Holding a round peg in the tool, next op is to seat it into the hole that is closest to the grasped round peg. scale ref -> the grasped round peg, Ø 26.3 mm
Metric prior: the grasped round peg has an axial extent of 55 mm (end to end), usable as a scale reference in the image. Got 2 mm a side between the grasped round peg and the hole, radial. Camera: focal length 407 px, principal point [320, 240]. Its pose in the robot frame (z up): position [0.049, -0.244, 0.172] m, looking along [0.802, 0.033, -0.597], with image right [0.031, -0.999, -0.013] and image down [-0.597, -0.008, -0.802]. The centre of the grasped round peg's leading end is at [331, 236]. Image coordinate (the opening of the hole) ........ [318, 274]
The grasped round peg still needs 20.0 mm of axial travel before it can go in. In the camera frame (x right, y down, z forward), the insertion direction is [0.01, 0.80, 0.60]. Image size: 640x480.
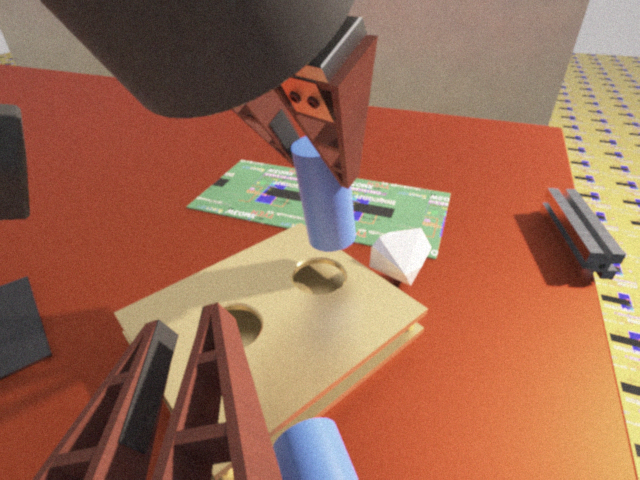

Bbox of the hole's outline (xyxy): [292, 258, 345, 293]
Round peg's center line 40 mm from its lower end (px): [322, 172]
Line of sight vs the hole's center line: 48°
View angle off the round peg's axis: 53°
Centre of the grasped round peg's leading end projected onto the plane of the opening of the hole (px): [331, 264]
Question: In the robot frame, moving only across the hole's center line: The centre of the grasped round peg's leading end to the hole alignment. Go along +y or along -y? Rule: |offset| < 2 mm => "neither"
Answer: +y
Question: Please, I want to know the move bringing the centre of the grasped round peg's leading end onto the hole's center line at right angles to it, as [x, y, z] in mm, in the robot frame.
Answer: [-9.2, 7.2, 0.0]
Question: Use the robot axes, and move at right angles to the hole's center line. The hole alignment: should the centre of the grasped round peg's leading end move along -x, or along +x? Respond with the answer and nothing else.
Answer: -x
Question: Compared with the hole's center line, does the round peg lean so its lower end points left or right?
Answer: Right
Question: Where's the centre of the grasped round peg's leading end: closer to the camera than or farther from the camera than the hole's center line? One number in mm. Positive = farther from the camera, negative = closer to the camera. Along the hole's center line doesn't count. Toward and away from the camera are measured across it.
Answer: 9.0
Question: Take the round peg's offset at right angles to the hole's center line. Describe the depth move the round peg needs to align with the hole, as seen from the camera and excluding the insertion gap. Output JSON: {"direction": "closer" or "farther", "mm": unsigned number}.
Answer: {"direction": "closer", "mm": 9.0}
